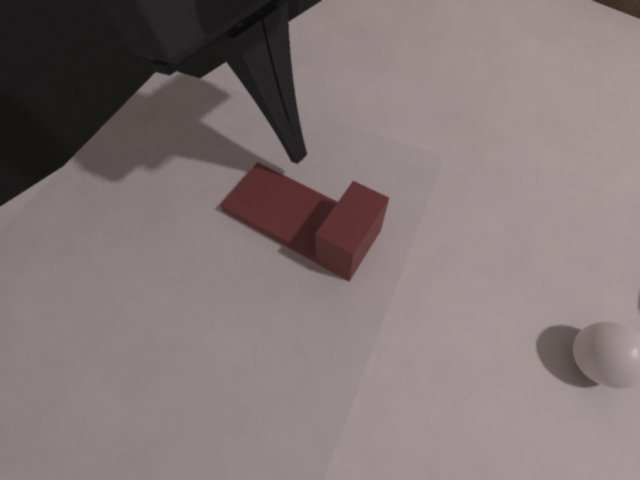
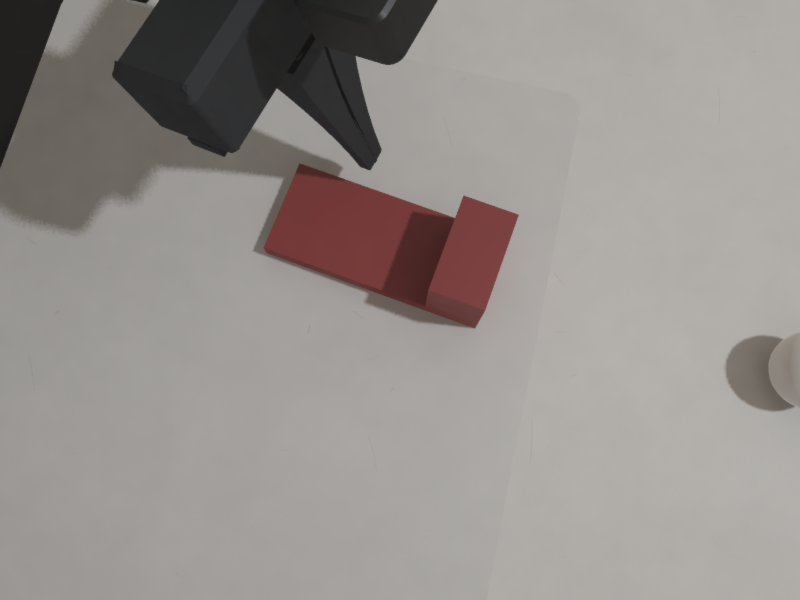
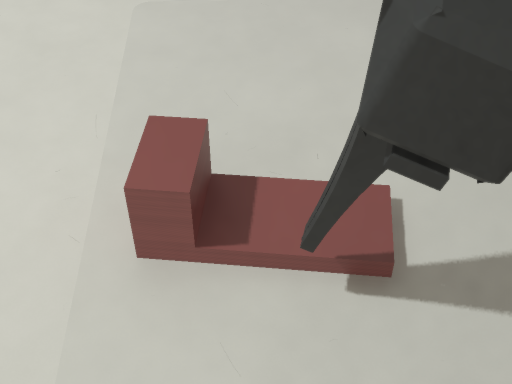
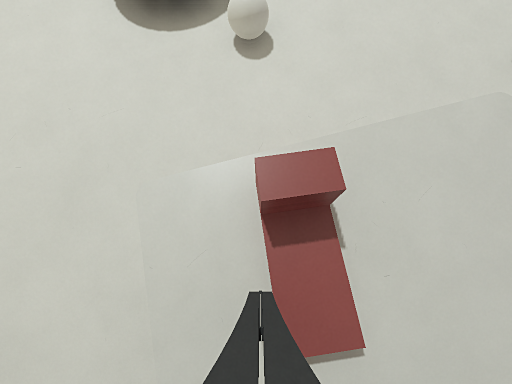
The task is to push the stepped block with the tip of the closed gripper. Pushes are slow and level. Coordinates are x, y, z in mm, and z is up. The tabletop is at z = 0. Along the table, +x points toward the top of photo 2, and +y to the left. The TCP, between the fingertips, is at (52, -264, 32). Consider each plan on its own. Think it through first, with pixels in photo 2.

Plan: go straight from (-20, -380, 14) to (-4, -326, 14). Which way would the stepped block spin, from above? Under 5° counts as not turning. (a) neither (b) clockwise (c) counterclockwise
Center of mass: (422, 252)
Path: (578, 293) to (482, 267)
Looking along the push, its line passes 2 mm right of the center of mass.
That leaves almost no lever to turn it.
Answer: a

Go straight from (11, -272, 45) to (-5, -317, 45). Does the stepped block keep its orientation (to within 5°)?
Center of mass: (422, 252)
Path: (385, 223) to (471, 253)
The line of the push goes through the center of mass.
That leaves almost no lever to turn it.
Answer: Yes

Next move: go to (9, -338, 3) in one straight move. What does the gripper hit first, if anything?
Path of the gripper's tip: (371, 160) to (500, 251)
Height above the table: 32 mm to 3 mm
After 57 mm, a finger hits the stepped block at (458, 216).
Answer: The stepped block
